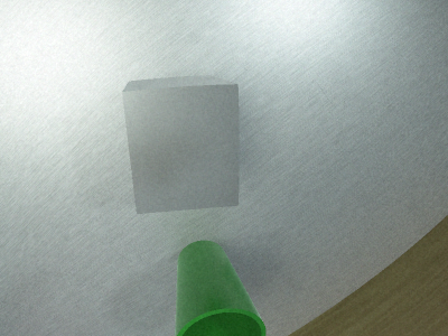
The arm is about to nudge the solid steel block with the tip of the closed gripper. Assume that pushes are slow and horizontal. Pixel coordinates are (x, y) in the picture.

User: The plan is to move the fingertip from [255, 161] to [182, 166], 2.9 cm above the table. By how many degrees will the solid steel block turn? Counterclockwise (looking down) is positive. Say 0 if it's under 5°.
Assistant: -38
